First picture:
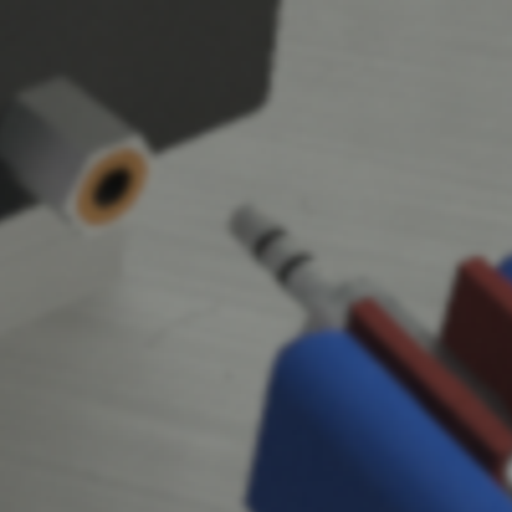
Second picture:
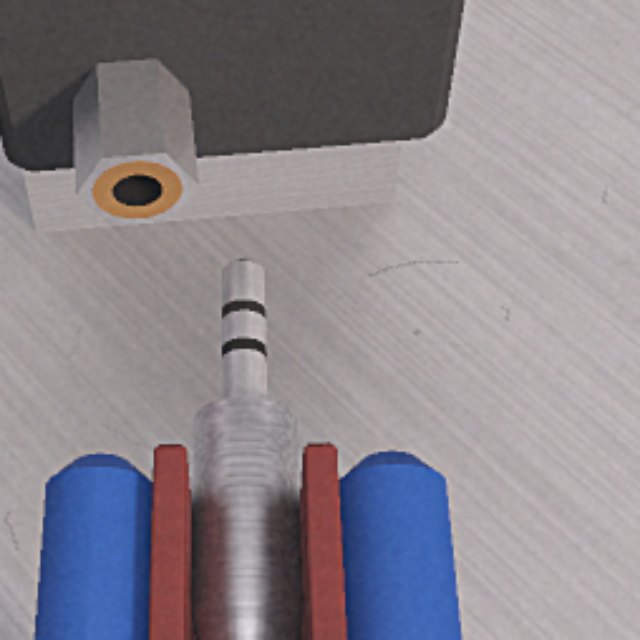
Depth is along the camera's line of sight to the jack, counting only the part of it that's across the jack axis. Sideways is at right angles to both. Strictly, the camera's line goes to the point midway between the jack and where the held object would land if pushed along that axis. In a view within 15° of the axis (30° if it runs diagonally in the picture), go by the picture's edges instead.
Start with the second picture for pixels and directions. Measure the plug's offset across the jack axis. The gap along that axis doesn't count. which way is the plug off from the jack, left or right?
right
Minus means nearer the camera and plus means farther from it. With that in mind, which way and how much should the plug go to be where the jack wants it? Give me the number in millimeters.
-2 mm
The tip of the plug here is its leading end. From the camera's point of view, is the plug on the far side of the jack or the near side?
The far side
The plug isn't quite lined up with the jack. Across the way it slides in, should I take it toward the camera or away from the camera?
toward
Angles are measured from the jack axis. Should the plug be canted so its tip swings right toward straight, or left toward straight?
Left
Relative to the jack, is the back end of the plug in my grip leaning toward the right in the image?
No
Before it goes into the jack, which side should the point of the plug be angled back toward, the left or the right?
It should be angled back toward the left.
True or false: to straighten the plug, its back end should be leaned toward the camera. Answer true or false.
true
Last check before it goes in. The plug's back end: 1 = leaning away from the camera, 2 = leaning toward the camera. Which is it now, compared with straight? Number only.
1
